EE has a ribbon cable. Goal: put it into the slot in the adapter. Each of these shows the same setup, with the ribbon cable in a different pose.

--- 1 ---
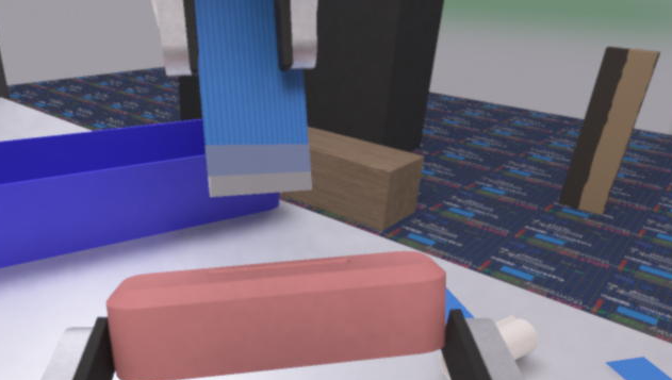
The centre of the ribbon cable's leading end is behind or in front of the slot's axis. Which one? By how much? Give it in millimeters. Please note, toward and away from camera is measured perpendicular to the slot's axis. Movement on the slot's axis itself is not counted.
15.9 mm behind
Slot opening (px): (279, 266)

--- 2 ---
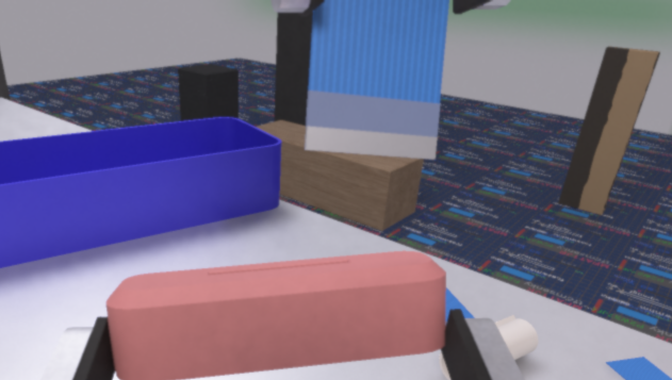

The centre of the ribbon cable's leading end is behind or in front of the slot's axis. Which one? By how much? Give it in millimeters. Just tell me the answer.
2.7 mm behind
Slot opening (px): (279, 266)

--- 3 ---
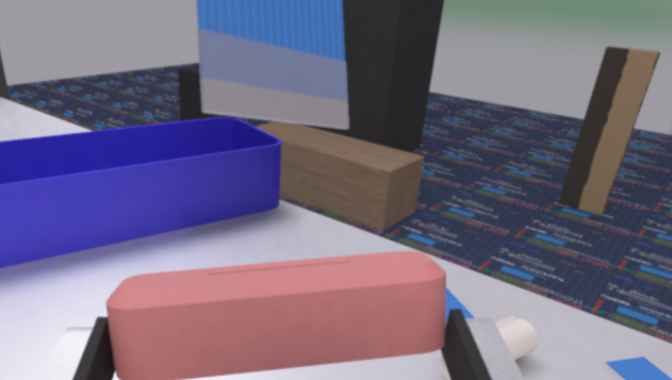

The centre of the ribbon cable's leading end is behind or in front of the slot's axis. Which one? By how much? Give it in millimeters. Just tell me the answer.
19.7 mm in front
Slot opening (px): (279, 266)

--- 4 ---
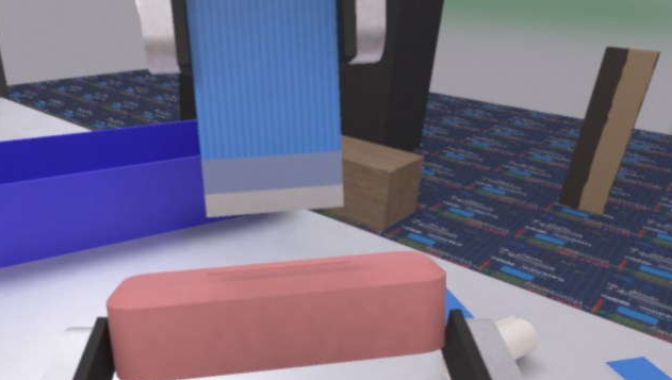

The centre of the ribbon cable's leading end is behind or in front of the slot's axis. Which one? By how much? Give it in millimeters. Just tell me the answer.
0.0 mm
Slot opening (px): (279, 266)

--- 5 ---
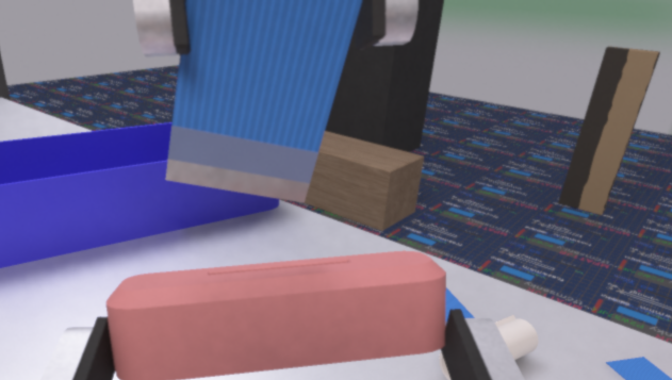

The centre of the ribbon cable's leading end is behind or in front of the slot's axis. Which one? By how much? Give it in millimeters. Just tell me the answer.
0.4 mm in front
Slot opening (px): (279, 266)

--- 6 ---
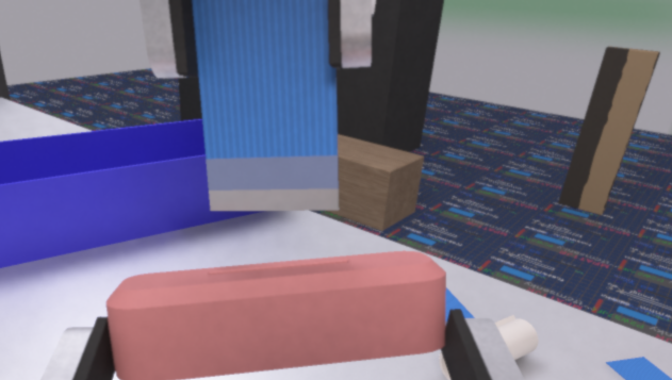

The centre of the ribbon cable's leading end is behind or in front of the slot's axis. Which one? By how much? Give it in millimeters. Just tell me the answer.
4.6 mm behind
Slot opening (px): (279, 266)

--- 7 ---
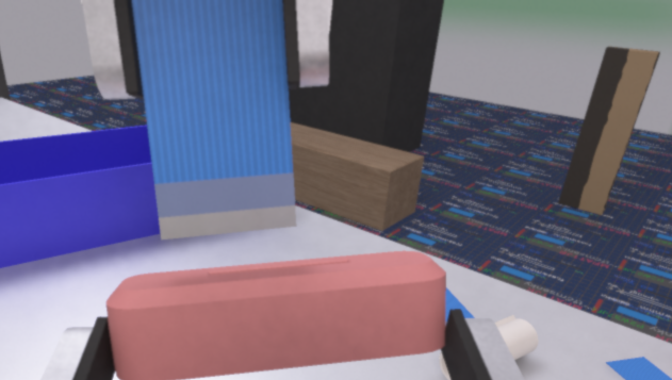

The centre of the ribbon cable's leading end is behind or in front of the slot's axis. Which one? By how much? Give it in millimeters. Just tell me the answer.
1.3 mm behind
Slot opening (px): (279, 266)

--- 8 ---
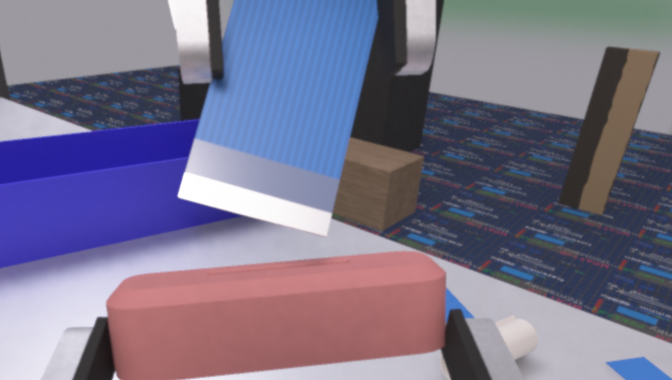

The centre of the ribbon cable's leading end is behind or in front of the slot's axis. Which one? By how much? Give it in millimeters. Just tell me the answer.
9.5 mm in front
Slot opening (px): (279, 266)
